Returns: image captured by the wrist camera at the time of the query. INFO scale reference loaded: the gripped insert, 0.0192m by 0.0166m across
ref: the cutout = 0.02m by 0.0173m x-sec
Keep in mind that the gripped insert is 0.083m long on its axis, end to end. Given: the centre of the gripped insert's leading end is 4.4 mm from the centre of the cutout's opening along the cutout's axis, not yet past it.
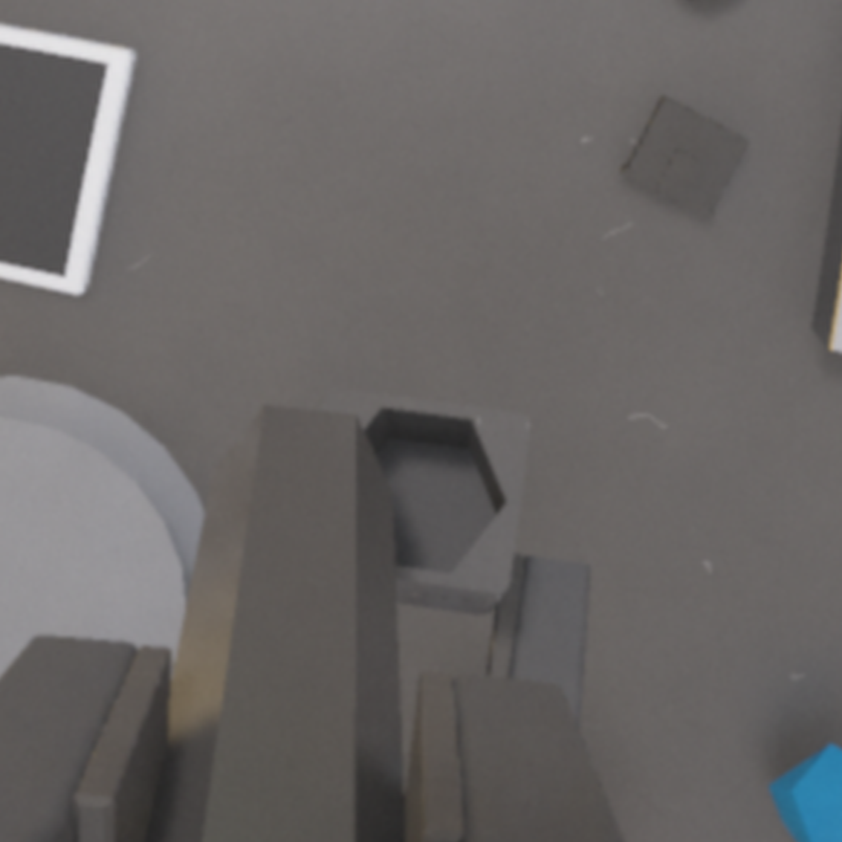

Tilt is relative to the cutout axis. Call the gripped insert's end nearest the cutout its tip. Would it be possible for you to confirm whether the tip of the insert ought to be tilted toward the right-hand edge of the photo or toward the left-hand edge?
It ought to be tilted toward the right-hand edge.
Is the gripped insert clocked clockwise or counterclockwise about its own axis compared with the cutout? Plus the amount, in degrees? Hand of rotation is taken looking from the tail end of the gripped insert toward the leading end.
0 degrees
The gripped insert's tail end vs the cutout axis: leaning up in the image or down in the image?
Down
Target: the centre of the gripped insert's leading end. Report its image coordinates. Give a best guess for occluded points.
x=302, y=476
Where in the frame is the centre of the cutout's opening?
x=416, y=489
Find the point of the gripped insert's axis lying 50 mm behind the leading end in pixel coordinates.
x=282, y=742
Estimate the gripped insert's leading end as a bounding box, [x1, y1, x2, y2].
[229, 412, 376, 538]
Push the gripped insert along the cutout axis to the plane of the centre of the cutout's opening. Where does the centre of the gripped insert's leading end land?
x=306, y=482
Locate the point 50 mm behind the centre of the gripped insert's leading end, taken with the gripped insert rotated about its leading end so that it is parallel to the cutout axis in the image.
x=239, y=384
